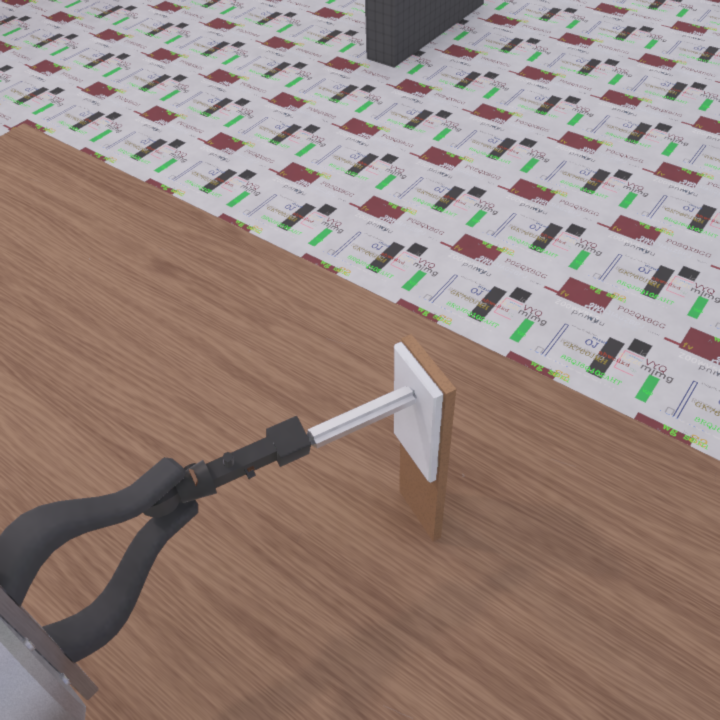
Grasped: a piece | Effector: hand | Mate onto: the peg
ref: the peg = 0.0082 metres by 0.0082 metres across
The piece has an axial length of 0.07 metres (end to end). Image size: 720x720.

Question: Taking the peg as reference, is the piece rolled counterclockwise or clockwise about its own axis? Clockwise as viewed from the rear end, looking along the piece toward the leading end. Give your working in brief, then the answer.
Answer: Across its leading end, its midline runs from (296, 420) to (310, 449)
Matched to the peg, that would run from (296, 422) to (310, 446)
So it's rolled about 19° clockwise
Final answer: Clockwise
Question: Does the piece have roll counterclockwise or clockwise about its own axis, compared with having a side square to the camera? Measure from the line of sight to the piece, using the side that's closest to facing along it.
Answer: Counterclockwise
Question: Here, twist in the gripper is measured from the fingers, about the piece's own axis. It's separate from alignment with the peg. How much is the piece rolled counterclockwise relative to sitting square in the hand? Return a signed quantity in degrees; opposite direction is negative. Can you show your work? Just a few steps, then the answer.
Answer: Across its leading end, its midline runs from (296, 420) to (310, 449)
Square in the fingers, that would run from (296, 422) to (310, 446)
So it's rolled about 19° clockwise
Final answer: -19
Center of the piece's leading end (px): (303, 434)
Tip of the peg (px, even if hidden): (308, 440)
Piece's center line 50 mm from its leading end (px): (188, 486)
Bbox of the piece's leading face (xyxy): [295, 414, 311, 454]
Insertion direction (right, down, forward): [0.88, -0.38, 0.28]
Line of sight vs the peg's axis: 79°
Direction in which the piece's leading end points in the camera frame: [0.88, -0.38, 0.28]
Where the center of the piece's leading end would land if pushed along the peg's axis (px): (305, 433)
